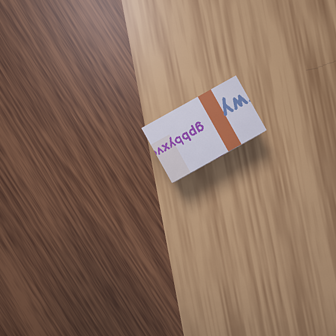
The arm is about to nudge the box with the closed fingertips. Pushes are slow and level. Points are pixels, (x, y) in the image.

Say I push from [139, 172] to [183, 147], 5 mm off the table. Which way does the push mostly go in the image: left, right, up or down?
right

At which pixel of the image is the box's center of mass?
[203, 131]

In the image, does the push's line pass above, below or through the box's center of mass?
Through it

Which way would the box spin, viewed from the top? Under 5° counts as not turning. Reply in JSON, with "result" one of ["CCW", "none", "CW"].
{"result": "none"}
